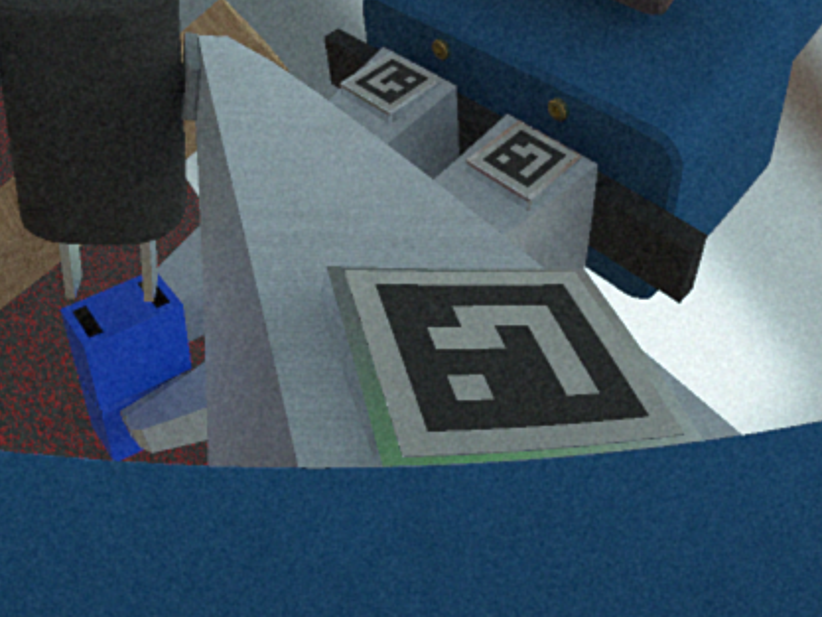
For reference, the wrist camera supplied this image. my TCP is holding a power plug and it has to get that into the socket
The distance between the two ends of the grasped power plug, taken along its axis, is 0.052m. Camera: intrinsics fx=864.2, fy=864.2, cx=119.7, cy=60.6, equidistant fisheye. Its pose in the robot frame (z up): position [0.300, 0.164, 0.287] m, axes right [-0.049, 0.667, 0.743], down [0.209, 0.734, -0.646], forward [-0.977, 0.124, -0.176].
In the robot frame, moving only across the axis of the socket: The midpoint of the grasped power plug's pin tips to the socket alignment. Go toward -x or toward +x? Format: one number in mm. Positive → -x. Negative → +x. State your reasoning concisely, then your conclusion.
Move to the right ≈ 0.8 mm, along [-0.14, 0.52, 0.84]
Move further from the camera ≈ 3.4 mm, along [-0.95, -0.32, 0.04]
x: 0.8 × -0.14 + 3.4 × -0.95 = -3.3 mm
So: 3.3

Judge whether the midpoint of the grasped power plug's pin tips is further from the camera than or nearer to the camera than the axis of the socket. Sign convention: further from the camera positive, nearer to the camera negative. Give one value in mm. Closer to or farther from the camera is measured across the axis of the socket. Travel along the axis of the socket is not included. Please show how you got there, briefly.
Tip at x=112, y=290, socket at x=120, y=307
Gap along the axis ≈ 7.6 mm
Pushed straight in, it lands at x=119, y=321
Its miss has a component of 14.1 px nearer to the camera
Scale that way ≈ 4.11 px/mm
Offset = 14.1 / 4.11 = 3.4 mm
So: -3.4

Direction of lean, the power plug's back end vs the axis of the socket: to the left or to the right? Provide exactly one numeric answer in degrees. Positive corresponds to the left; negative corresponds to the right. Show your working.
Tip at x=112, y=290
30 mm back along its center line: x=97, y=127
If it were straight, that would be at x=82, y=139
The difference has a component of 17.7 px to the right
At about 6.92 px/mm, that's 17.7 / 6.92 = 2.6 mm
Its back end leans asin(2.6 / 30) = 5° that way, so its tip points to the left
So: -5

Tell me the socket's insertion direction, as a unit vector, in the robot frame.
[-0.29, 0.79, -0.54]

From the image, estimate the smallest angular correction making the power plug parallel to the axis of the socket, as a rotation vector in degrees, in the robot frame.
[4, 4, 4]

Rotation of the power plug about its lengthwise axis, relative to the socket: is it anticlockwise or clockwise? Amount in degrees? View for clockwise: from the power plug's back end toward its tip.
Clockwise, 33 deg

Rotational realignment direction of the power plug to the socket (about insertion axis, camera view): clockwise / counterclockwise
counterclockwise

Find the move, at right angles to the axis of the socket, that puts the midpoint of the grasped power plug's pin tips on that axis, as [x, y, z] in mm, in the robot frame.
[-3.4, -0.7, 0.8]

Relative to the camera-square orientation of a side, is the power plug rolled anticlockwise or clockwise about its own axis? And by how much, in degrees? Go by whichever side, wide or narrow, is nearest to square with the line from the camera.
Clockwise, 12 deg

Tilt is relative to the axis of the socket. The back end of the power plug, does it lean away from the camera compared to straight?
Yes

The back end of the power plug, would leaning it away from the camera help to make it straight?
No
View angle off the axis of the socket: 45 deg
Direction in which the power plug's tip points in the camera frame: [0.07, 0.92, 0.39]
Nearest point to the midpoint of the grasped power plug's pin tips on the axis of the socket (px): x=114, y=275
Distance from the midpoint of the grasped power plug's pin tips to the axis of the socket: 3.5 mm
